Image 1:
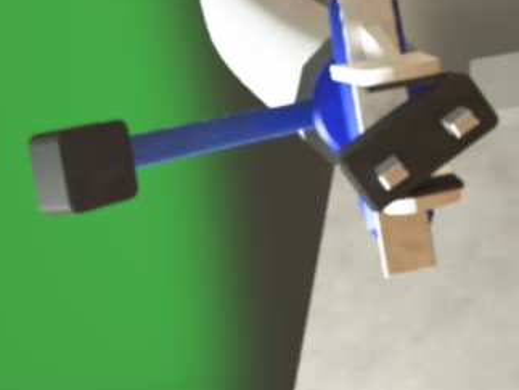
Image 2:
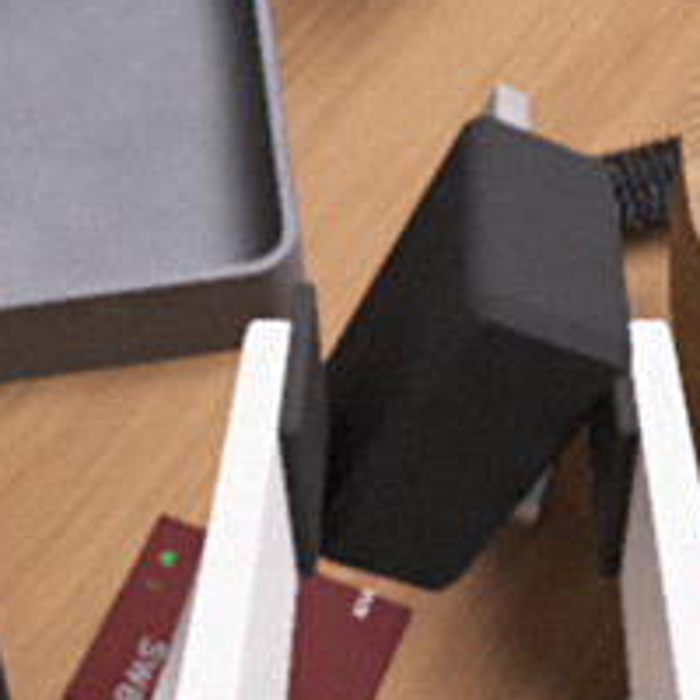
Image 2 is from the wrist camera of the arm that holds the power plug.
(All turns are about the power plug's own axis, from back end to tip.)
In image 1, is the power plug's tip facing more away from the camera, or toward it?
Toward
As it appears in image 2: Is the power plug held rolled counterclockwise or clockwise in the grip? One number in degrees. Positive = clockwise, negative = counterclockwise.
26
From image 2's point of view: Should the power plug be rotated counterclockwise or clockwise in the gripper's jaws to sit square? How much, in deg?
Counterclockwise, 26 deg
